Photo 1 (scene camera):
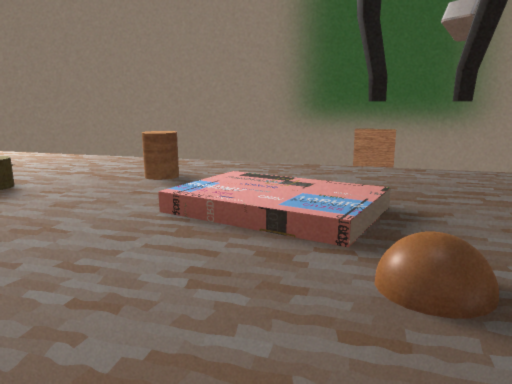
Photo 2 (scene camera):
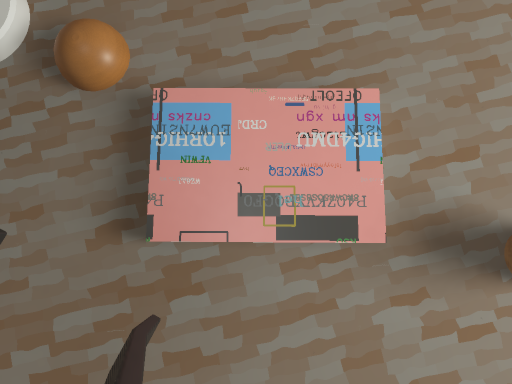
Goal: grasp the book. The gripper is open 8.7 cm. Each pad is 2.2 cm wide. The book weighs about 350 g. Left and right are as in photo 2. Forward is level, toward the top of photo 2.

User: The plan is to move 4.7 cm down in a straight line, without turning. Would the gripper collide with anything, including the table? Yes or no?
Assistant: No
